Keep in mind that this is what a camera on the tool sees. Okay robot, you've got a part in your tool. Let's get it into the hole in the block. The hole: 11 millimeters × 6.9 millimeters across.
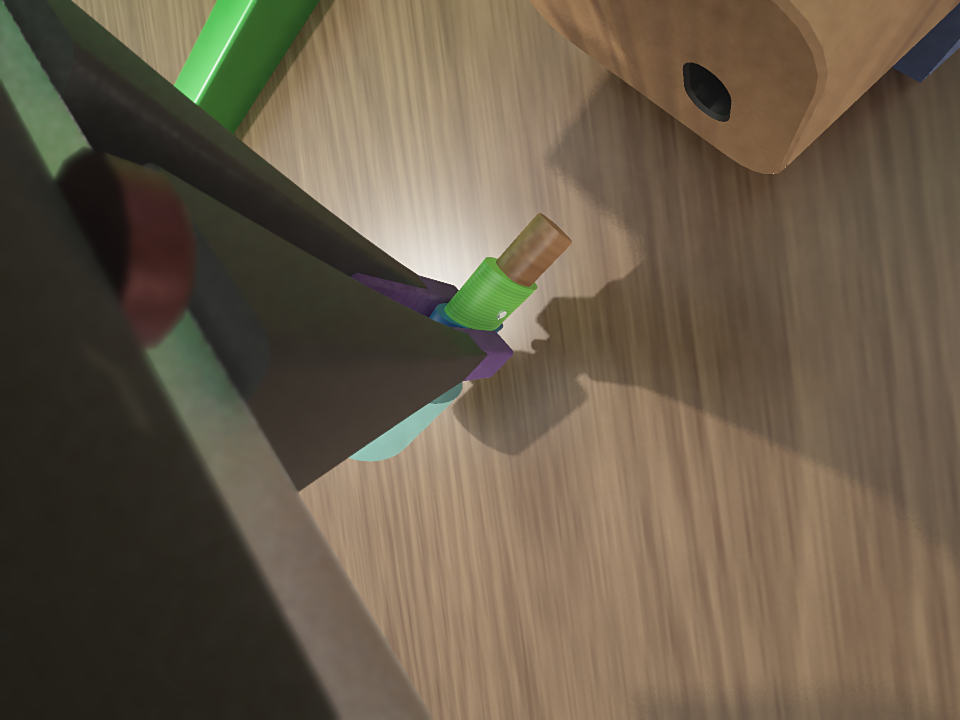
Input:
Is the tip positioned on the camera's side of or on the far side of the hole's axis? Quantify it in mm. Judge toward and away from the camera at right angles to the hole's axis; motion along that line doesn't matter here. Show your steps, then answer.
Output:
Tip at x=556, y=227, hole at x=706, y=93
Gap along the axis ≈ 24.9 mm
Pushed straight in, it lands at x=681, y=80
Its miss has a component of 7.5 px away from the camera
Scale that way ≈ 2.84 px/mm
Offset = 7.5 / 2.84 = 2.6 mm
Final answer: far side, 2.6 mm
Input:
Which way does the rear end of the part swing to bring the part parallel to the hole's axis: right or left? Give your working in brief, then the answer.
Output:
Tip at x=556, y=227
20 mm back along its center line: x=478, y=312
If it were straight, that would be at x=481, y=316
The difference has a component of 5.0 px left
At about 5.43 px/mm, that's 5.0 / 5.43 = 0.9 mm
Its rear end leans asin(0.9 / 20) = 3° that way, so its tip points right
Final answer: right
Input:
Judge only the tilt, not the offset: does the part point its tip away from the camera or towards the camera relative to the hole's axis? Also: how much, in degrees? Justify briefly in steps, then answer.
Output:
Tip at x=556, y=227
20 mm back along its center line: x=478, y=312
If it were straight, that would be at x=481, y=316
The difference has a component of 0.6 px away from the camera
At about 1.75 px/mm, that's 0.6 / 1.75 = 0.3 mm
Its rear end leans asin(0.3 / 20) = 1° that way, so its tip points towards the camera
Final answer: towards, 1°
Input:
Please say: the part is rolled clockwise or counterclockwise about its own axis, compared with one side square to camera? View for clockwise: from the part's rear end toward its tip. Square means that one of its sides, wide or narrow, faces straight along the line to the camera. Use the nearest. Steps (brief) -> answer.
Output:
Across its tip, its midline runs from x=546, y=217 to x=566, y=238
Square to the camera, that would run from x=544, y=216 to x=568, y=238
So it's rolled about 27° counterclockwise
Final answer: counterclockwise
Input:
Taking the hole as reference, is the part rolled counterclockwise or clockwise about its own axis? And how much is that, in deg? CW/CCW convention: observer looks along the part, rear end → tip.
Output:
counterclockwise, 5°
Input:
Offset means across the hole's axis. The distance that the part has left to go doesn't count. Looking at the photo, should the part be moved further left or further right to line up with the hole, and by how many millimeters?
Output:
Further right, 3.8 mm
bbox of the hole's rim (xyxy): [685, 65, 728, 119]
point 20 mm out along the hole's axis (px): x=596, y=218
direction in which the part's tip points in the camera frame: [0.64, -0.64, -0.42]
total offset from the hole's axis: 4.6 mm
